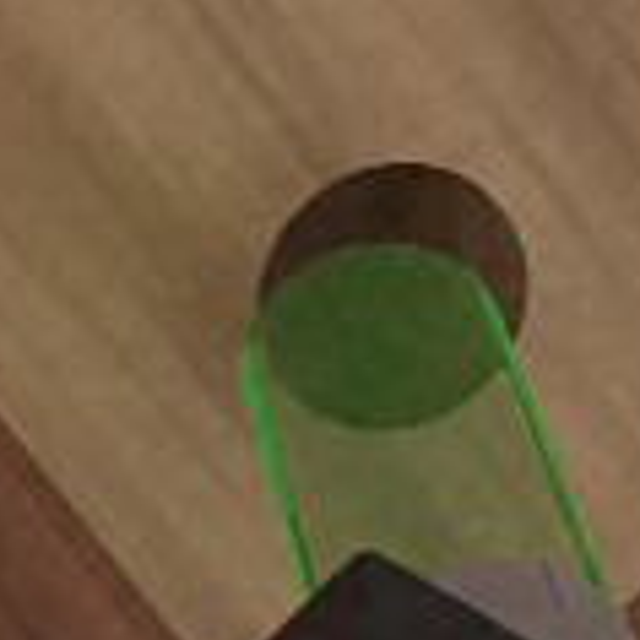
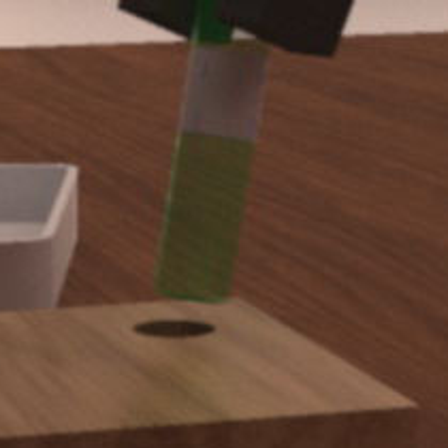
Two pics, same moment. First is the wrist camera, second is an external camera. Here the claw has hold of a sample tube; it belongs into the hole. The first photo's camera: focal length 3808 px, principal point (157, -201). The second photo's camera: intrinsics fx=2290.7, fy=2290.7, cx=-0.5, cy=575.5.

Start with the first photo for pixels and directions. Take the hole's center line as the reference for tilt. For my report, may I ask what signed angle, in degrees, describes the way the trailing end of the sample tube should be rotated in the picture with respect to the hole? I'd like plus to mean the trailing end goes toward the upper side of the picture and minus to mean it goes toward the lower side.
+11°
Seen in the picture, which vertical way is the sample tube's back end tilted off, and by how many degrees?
Down, 11°
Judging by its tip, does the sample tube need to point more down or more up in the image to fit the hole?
down
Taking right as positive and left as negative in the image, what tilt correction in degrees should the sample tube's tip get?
-6°
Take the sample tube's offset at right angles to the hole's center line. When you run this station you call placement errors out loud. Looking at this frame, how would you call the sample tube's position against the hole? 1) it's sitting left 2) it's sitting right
1
